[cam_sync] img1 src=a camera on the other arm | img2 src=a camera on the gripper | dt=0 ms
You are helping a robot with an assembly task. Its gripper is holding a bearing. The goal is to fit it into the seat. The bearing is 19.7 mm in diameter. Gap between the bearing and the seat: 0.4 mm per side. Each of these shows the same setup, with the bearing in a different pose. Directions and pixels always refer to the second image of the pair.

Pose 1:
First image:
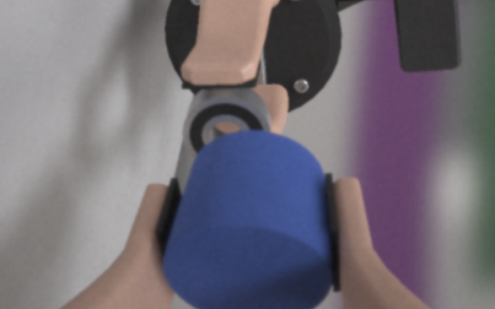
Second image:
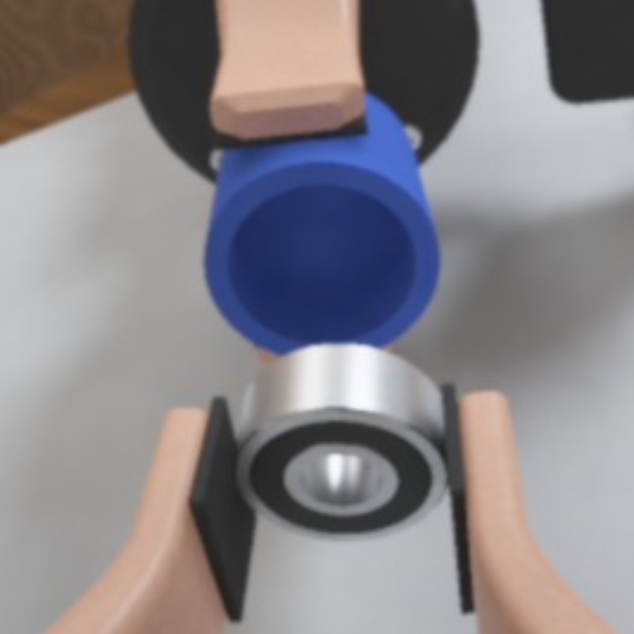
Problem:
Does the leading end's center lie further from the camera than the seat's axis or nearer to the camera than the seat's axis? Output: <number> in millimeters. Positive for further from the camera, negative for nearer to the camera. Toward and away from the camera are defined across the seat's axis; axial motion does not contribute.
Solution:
7.9
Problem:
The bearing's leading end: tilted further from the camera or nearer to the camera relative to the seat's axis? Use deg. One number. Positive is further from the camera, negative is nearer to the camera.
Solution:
-5
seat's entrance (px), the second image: (322, 268)
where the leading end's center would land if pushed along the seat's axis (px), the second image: (336, 326)

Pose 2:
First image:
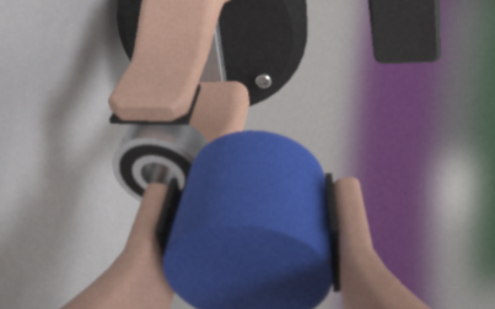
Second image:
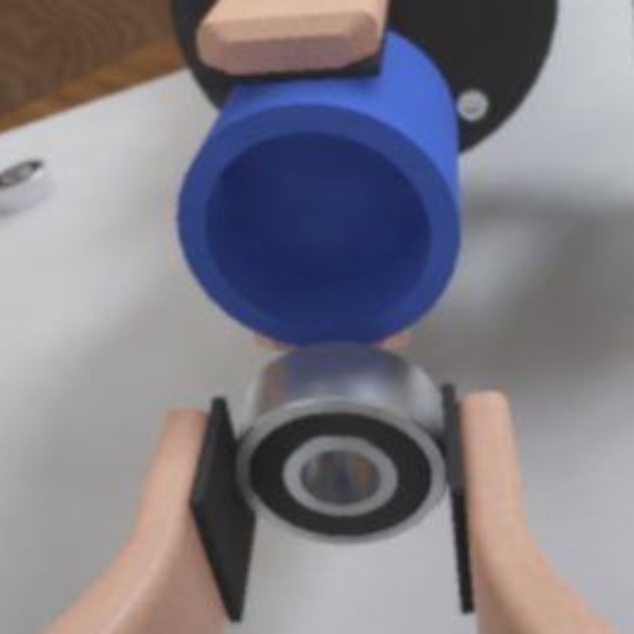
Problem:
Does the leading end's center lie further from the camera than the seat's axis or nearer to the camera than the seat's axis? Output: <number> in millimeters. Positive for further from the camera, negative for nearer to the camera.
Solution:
19.4
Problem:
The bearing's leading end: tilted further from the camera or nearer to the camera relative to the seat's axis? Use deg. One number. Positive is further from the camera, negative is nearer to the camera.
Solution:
1
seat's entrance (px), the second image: (316, 235)
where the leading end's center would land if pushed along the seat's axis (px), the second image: (345, 406)
